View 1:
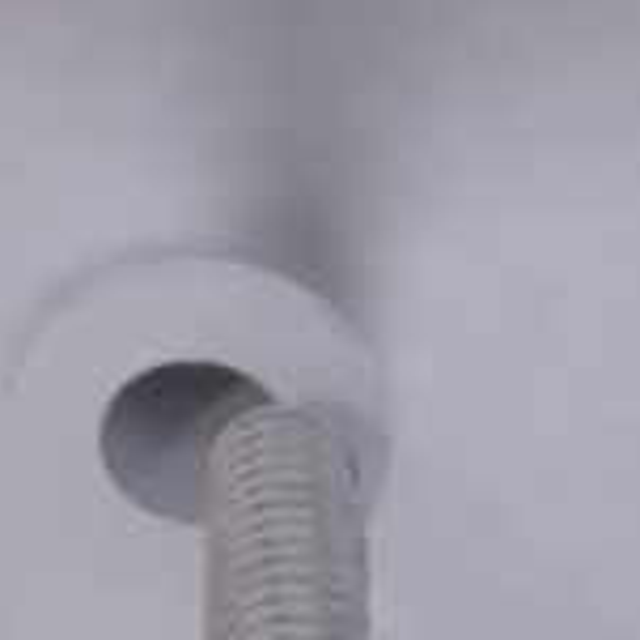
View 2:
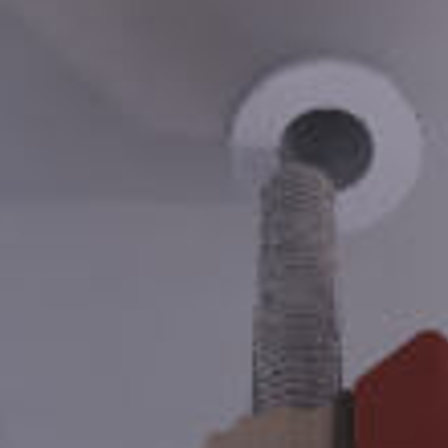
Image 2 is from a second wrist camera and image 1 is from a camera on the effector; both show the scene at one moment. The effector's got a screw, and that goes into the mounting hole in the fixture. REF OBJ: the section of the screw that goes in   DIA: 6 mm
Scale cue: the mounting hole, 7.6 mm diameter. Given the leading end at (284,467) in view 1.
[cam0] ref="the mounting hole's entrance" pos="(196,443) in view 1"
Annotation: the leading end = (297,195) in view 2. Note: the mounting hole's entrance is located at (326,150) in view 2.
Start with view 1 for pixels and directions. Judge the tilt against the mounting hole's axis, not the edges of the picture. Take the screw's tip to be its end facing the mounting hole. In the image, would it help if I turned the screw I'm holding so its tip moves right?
Yes
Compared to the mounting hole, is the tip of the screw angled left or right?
Left.
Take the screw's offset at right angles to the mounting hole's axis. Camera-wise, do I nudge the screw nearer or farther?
farther
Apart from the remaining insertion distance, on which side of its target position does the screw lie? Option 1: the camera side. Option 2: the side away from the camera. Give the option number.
1
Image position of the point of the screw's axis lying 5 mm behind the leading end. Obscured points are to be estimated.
(285,550)
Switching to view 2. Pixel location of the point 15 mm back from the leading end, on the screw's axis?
(297,318)
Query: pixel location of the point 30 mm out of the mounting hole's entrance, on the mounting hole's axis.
(348,394)
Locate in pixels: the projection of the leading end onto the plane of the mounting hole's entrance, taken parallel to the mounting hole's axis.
(297,181)
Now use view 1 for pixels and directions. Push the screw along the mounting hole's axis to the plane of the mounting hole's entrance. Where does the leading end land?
(286,435)
